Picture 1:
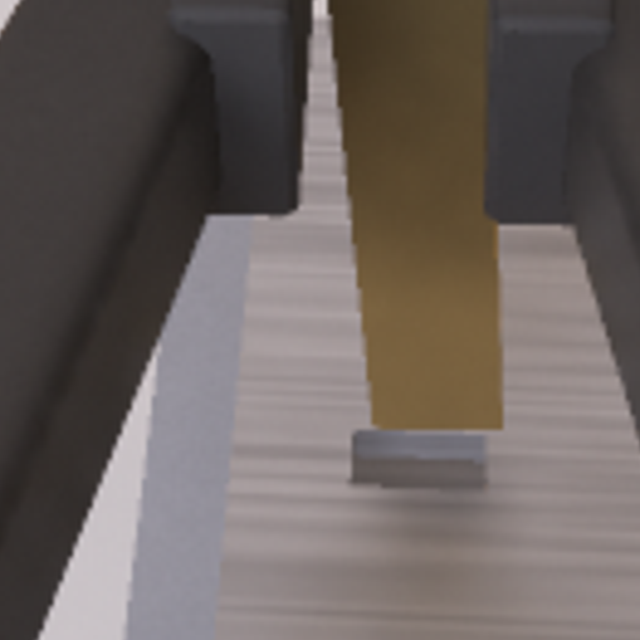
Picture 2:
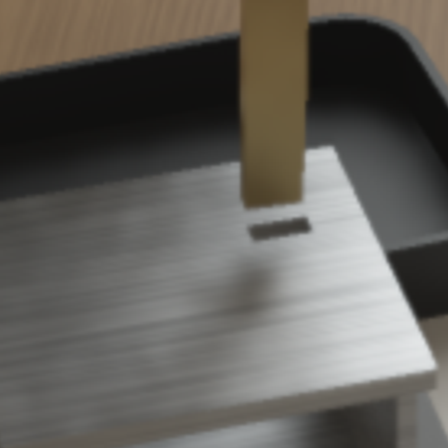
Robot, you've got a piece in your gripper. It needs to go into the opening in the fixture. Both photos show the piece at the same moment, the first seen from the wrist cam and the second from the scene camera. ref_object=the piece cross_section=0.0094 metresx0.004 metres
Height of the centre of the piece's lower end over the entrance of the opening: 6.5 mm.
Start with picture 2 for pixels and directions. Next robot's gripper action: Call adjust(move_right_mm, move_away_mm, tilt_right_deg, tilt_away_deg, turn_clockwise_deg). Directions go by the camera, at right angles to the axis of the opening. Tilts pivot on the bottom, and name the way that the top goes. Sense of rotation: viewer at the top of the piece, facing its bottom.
adjust(1.1, 1.2, -3, 0, 0)

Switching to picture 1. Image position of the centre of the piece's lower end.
(438, 404)

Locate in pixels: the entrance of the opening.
(418, 460)

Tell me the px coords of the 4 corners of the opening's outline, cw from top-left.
(353, 428), (486, 434), (485, 491), (350, 485)

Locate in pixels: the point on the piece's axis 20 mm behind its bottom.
(427, 250)

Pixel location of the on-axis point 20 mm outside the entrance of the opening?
(421, 315)

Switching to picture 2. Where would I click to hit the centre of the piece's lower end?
(271, 199)

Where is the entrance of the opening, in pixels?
(279, 228)

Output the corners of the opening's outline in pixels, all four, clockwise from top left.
(246, 226), (306, 215), (313, 231), (252, 242)

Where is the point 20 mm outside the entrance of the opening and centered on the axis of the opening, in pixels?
(274, 120)

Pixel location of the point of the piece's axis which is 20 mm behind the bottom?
(272, 87)

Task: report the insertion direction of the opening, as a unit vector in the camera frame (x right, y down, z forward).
[0.03, 0.72, 0.69]

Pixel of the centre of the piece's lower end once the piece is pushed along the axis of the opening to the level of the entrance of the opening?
(273, 233)

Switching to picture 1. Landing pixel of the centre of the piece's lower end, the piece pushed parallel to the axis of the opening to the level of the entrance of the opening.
(437, 448)
